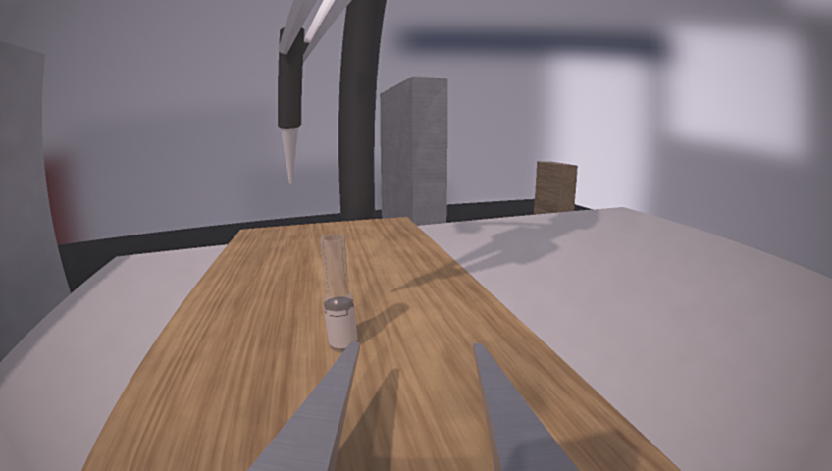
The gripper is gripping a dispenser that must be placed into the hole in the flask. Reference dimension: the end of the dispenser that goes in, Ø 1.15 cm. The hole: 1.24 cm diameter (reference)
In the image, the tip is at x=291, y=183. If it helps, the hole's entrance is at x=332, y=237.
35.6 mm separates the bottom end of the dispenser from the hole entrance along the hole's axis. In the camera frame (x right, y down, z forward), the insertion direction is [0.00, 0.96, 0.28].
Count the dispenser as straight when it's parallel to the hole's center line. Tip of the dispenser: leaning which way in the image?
Left
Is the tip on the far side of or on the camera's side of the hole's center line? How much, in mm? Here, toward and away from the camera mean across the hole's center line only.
Hard to tell from this view: somewhere between 10.0 mm to the far side and 20.0 mm to the far side. I'd look again from closer, or from another side.
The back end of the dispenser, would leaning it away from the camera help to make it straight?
Yes
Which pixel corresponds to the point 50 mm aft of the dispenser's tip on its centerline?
x=289, y=106
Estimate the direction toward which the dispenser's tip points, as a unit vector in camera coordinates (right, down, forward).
[-0.09, 0.88, 0.46]
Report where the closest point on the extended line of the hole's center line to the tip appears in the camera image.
x=329, y=183
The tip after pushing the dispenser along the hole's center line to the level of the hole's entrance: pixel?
x=295, y=236
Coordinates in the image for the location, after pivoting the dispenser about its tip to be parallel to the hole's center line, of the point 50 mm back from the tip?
x=288, y=106
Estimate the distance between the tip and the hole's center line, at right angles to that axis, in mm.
27.3 mm
